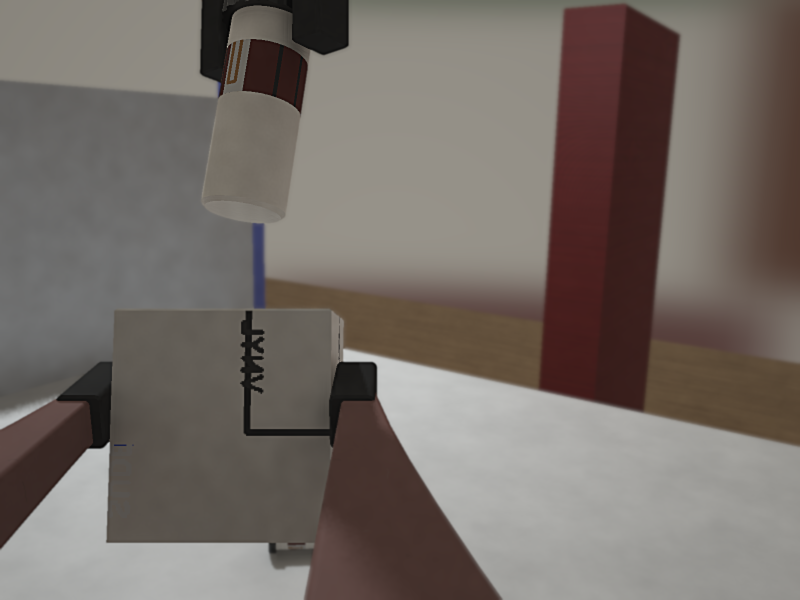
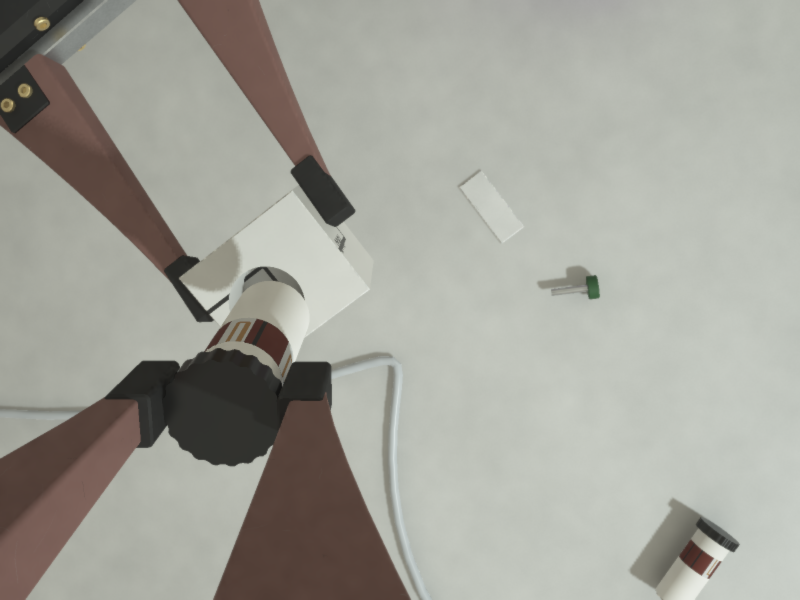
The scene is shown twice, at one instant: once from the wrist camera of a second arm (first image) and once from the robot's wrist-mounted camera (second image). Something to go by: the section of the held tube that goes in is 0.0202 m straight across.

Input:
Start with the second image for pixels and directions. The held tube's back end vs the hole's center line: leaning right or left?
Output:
Left
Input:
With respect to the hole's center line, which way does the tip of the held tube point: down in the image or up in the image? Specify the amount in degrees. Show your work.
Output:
Tip at (273, 314)
50 mm back along its center line: (226, 406)
If it were straight, that would be at (235, 376)
The difference has a component of 30.3 px down in the image
At about 4.5 px/mm, that's 30.3 / 4.5 = 6.7 mm
Its back end leans asin(6.7 / 50) = 8° that way, so its tip points up in the image
Final answer: 8° up
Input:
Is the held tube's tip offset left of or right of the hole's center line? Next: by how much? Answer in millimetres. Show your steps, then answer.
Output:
Tip at (273, 314), hole at (266, 303)
Gap along the axis ≈ 24.6 mm
Pushed straight in, it lands at (286, 293)
Its miss has a component of 19.6 px right
Scale that way ≈ 3.26 px/mm
Offset = 19.6 / 3.26 = 6.0 mm
Final answer: 6.0 mm right
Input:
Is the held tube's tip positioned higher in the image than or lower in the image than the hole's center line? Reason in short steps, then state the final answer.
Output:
Tip at (273, 314), hole at (266, 303)
Gap along the axis ≈ 24.6 mm
Pushed straight in, it lands at (286, 293)
Its miss has a component of 10.8 px up in the image
Scale that way ≈ 3.16 px/mm
Offset = 10.8 / 3.16 = 3.4 mm
Final answer: Higher
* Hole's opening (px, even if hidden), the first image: (269, 315)
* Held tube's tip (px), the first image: (243, 212)
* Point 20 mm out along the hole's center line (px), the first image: (270, 231)
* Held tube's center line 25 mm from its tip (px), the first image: (258, 114)
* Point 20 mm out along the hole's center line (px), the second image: (255, 321)
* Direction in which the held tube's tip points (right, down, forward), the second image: [0.05, -0.36, 0.93]
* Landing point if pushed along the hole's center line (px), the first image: (241, 315)
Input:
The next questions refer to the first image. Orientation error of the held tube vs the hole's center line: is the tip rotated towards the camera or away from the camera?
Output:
Towards
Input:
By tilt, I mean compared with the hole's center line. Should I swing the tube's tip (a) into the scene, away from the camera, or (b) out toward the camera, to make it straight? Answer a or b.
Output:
a
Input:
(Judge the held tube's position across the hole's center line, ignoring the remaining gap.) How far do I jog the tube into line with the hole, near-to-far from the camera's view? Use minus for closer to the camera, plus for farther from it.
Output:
-2.2 mm
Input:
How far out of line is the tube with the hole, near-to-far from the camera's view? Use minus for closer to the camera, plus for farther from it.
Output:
+2.2 mm
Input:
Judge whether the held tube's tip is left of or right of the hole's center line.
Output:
Left
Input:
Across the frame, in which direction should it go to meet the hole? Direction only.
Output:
right
